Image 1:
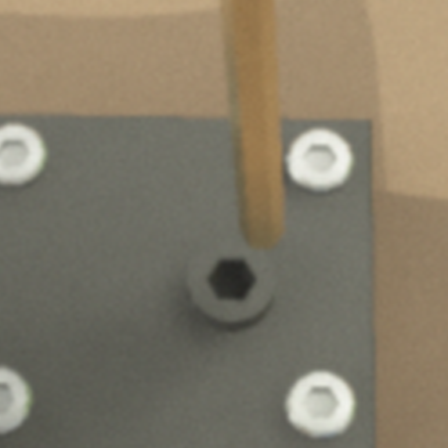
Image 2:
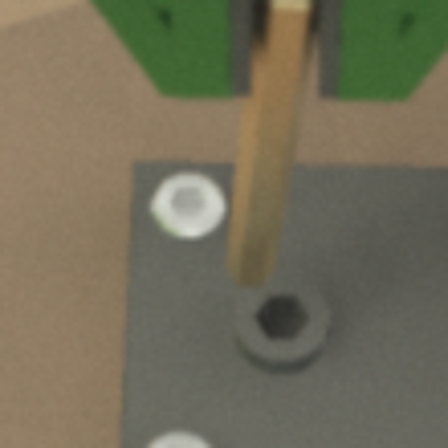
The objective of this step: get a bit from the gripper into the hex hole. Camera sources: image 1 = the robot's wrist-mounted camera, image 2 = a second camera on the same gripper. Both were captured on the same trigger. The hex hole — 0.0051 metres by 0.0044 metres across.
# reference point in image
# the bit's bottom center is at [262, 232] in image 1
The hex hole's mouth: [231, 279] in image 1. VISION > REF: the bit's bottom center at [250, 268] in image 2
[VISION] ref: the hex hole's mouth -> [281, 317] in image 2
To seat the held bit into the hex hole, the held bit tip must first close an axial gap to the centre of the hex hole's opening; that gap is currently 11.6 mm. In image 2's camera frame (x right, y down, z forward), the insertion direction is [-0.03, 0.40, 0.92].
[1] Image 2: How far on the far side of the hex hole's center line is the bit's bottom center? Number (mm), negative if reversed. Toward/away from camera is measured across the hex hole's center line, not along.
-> -1
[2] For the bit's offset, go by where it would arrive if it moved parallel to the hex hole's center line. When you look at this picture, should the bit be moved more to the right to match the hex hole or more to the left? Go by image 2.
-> right
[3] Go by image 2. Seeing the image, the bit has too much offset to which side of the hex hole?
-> The left
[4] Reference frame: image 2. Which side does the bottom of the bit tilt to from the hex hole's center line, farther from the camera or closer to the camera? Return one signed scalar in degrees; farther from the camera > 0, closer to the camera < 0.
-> 7
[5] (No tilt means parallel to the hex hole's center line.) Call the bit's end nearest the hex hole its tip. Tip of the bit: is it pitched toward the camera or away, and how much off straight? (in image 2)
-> Away, 7°
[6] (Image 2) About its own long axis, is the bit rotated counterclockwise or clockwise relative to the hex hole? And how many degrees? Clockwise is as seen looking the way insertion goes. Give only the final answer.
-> 0°
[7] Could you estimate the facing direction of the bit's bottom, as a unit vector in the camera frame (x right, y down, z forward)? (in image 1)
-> [0.02, 0.52, 0.86]
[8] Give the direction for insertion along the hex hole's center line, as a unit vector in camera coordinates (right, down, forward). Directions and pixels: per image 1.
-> [-0.03, 0.40, 0.92]
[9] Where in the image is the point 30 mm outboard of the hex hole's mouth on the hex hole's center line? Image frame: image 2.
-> [284, 161]
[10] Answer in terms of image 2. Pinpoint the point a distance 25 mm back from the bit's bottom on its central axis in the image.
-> [264, 166]
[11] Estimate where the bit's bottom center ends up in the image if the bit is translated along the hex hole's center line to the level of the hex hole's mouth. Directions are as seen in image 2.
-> [251, 322]
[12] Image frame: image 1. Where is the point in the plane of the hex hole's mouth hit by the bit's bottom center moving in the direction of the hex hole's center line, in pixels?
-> [259, 274]
